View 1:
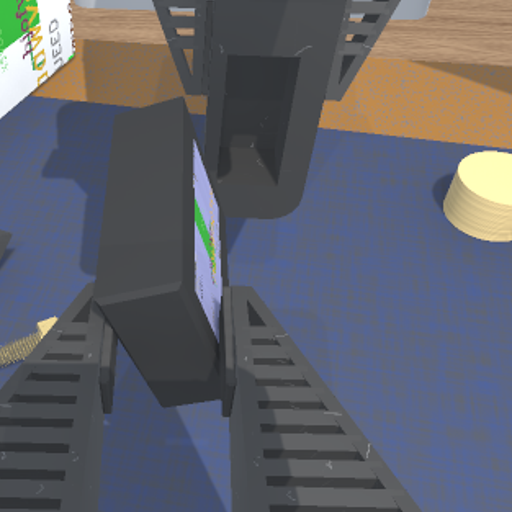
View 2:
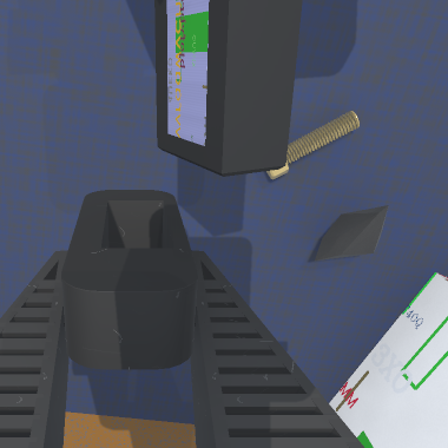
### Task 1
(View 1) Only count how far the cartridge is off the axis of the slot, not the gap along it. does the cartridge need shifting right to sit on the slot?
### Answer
yes
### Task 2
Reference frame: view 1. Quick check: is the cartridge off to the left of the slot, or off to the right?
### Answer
It's off to the left.
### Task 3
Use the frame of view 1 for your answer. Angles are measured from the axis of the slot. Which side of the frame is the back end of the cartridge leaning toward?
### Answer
Right
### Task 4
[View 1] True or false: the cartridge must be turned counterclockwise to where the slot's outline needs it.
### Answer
False
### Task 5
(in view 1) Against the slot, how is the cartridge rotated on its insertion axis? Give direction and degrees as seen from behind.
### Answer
Anticlockwise 19°
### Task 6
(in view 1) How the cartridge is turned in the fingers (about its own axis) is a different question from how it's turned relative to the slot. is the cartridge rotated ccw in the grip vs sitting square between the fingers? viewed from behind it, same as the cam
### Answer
yes
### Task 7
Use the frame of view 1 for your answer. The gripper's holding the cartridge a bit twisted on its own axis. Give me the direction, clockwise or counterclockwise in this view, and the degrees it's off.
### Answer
Counterclockwise, 19°
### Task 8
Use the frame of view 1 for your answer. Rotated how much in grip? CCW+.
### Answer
+19°
